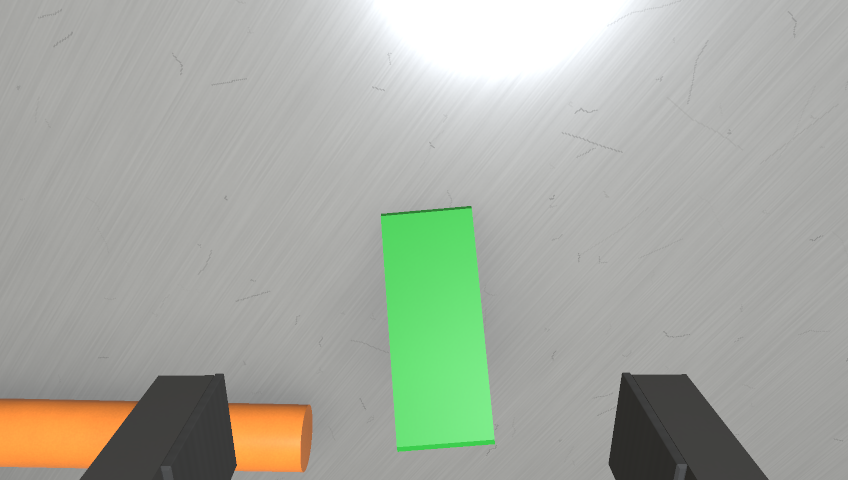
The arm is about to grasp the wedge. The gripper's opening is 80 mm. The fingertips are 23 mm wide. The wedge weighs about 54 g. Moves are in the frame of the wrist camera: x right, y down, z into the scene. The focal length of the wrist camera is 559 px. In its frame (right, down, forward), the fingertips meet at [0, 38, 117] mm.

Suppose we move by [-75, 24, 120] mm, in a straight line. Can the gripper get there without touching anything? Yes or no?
No

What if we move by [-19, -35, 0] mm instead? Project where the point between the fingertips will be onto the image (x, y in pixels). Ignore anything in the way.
[334, 250]

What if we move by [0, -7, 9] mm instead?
[423, 376]

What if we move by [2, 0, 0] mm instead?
[432, 419]
